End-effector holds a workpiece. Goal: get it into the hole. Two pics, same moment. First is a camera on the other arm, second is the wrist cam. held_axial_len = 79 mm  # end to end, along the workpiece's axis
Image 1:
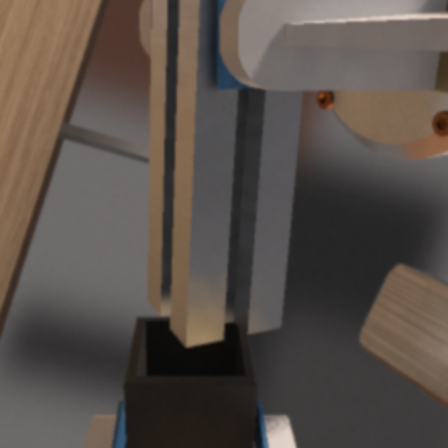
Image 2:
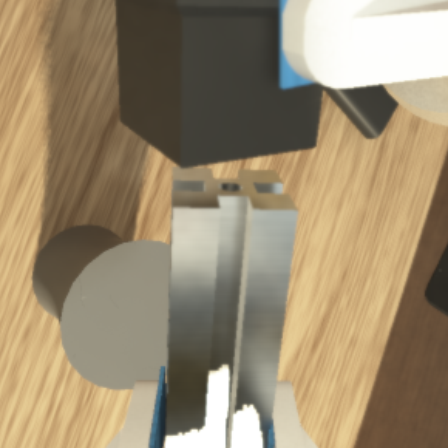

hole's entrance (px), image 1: [191, 346]
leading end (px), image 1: [211, 313]
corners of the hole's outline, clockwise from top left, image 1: [145, 320], [237, 321], [245, 376], [135, 376]
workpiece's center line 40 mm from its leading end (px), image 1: [222, 111]
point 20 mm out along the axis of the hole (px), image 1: [192, 257]
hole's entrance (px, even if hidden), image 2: [215, 136]
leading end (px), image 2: [230, 186]
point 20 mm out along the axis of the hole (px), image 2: [211, 237]
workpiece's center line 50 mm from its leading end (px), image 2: [214, 409]
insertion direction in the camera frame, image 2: [0.06, -0.91, -0.41]
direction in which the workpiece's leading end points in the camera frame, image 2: [0.08, -0.93, -0.37]
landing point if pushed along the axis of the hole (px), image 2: [232, 142]
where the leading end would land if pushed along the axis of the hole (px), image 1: [210, 349]

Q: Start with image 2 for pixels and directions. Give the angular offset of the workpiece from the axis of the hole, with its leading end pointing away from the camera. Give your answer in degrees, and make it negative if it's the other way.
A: +2

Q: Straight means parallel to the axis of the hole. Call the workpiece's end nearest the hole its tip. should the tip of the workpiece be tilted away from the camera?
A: no

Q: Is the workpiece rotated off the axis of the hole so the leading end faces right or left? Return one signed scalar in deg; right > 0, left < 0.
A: +1

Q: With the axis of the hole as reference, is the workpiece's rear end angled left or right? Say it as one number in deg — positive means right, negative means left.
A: -1

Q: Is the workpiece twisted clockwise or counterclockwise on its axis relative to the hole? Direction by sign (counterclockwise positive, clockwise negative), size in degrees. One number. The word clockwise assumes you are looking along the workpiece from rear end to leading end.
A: +25

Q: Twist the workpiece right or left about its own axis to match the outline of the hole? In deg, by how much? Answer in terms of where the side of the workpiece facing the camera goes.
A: right, 25 degrees

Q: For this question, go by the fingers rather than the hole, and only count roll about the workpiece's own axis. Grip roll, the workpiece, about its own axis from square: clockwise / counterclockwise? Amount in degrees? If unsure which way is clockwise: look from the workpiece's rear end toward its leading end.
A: clockwise, 5 degrees

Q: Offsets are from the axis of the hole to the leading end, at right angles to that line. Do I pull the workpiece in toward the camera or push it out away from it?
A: Push it out away from the camera, 2.9 mm.

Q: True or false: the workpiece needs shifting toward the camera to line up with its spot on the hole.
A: False

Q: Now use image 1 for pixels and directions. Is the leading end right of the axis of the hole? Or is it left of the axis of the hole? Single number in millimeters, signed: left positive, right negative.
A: -4.0

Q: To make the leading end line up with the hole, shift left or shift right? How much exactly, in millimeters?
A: left, 4.0 mm
